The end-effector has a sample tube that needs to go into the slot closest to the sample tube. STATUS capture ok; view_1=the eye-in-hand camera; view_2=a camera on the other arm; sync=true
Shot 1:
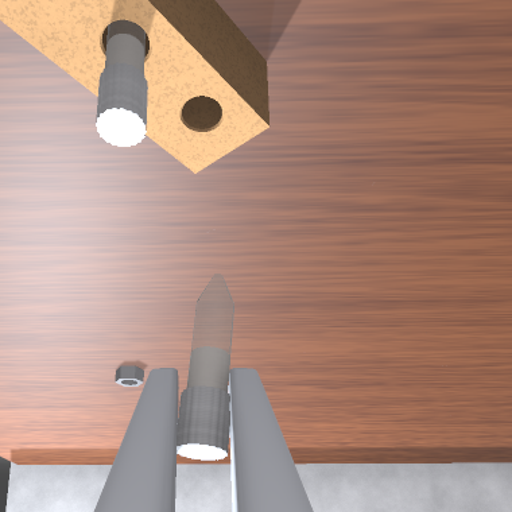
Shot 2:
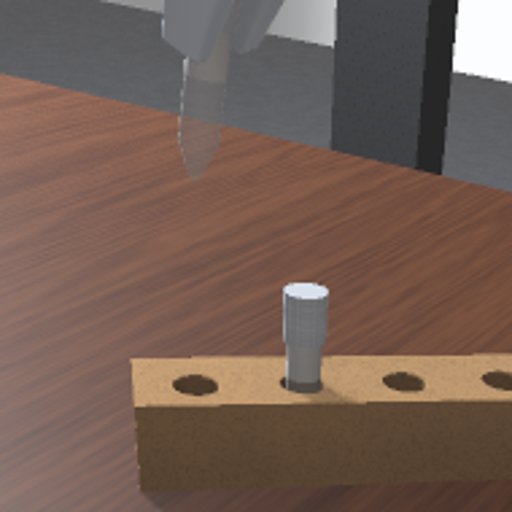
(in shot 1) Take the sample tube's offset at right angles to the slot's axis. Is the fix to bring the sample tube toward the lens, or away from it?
Away from the lens, 4.0 mm.

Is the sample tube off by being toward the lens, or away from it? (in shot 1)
Toward the lens, 4.0 mm.

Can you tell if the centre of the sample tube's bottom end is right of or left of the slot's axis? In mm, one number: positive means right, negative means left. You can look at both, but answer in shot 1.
4.1

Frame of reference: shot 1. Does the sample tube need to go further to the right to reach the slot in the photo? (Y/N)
N

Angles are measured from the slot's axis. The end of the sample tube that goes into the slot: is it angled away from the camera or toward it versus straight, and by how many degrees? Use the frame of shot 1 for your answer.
Away from the camera, 6°

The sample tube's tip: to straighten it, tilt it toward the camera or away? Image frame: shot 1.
Toward, by 6°.

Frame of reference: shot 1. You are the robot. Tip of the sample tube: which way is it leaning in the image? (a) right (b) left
a

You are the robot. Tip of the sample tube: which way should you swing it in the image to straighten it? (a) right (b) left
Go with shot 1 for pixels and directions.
b
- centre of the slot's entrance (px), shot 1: x=202, y=114
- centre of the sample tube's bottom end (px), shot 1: x=218, y=276
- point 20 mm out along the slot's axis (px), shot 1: x=202, y=174
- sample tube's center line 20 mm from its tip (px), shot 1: x=211, y=348
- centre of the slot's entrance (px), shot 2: x=196, y=385
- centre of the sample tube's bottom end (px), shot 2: x=194, y=179
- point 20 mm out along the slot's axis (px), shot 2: x=194, y=310
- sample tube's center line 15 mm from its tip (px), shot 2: x=201, y=110
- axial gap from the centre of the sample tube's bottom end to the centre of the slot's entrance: 53.3 mm
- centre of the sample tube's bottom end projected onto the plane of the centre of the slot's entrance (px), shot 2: x=199, y=394
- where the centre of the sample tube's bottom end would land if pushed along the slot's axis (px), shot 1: x=216, y=102

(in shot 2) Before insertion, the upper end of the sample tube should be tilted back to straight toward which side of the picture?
Left

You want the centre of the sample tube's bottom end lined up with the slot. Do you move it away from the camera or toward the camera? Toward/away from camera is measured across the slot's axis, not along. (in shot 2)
away
